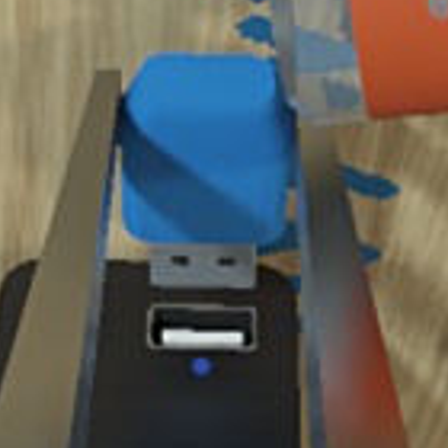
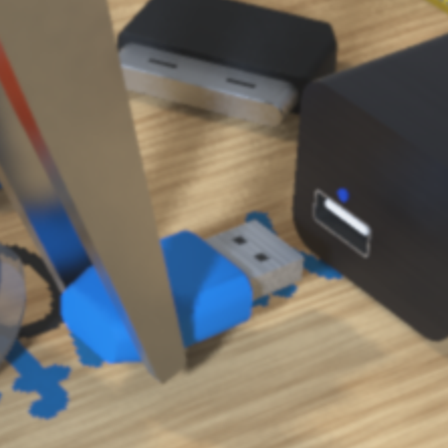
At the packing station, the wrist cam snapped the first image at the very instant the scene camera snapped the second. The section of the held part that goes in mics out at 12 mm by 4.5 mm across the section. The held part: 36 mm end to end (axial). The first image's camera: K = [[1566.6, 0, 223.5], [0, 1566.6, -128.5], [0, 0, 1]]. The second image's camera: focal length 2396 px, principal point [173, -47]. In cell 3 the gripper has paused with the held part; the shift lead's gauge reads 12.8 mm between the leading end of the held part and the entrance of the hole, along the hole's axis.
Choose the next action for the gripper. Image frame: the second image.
It's lined up and straight, so push it straight in.

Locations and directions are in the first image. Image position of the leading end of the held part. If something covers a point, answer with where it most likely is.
[202, 270]

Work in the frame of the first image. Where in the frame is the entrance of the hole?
[202, 327]

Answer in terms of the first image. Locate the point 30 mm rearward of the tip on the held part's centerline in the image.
[206, 114]

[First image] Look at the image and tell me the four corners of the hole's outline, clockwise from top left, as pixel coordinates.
[151, 307], [253, 309], [253, 347], [150, 345]

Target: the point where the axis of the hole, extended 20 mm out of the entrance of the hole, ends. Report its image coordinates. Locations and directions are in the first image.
[204, 236]

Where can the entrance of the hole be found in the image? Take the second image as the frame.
[341, 223]

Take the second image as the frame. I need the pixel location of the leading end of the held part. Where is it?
[278, 249]

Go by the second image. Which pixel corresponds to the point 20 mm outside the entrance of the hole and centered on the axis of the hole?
[241, 263]

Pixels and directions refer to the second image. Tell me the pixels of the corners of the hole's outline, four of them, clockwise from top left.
[316, 190], [369, 228], [366, 256], [314, 217]

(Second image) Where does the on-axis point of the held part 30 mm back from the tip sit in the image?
[120, 313]

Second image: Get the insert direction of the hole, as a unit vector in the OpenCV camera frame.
[0.80, -0.25, 0.55]

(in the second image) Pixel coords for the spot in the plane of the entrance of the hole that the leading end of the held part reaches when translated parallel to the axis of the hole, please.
[342, 223]

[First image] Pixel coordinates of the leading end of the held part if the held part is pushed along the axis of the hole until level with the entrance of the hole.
[201, 327]
